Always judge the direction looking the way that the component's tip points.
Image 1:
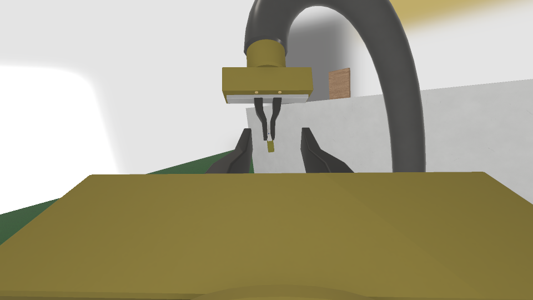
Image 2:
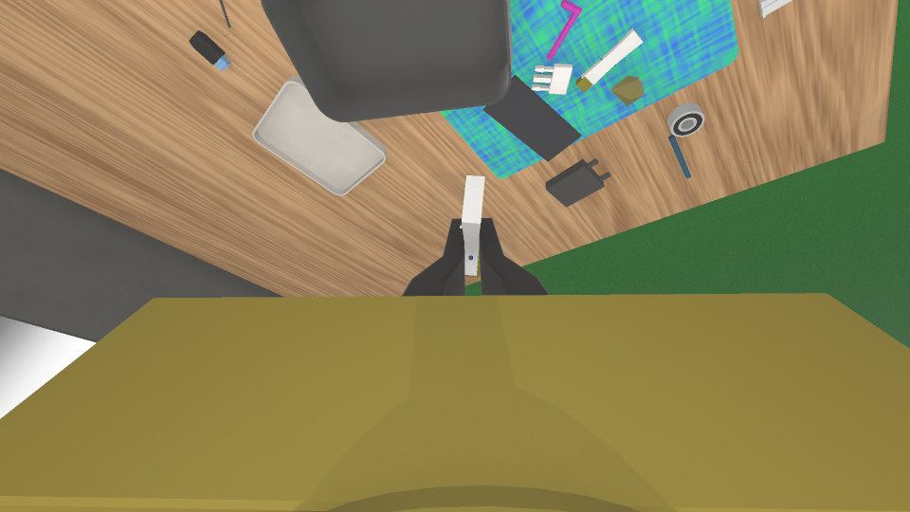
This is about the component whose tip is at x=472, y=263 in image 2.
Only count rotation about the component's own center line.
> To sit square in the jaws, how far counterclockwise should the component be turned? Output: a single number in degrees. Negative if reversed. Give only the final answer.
5.9
